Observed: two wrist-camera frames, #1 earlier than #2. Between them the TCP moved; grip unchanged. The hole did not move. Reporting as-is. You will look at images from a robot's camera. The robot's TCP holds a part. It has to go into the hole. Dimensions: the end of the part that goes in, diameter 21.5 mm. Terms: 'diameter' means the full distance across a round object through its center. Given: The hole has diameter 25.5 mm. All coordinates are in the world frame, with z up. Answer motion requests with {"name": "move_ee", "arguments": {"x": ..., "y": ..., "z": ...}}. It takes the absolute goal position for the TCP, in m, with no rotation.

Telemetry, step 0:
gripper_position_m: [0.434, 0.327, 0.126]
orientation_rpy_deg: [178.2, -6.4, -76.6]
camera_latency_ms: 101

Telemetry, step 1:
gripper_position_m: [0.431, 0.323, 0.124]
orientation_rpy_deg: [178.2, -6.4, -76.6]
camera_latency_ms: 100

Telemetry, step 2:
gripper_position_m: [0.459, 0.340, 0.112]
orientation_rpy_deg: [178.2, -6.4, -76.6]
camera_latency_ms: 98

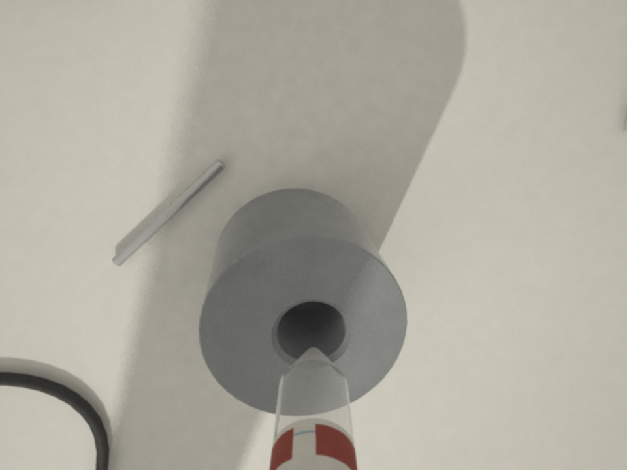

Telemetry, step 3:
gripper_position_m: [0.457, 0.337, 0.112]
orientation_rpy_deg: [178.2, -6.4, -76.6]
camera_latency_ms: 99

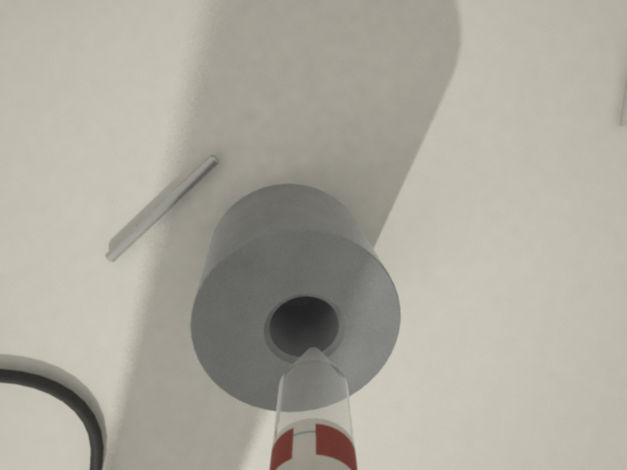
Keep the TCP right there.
{"name": "move_ee", "arguments": {"x": 0.457, "y": 0.337, "z": 0.112}}
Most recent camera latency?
99 ms
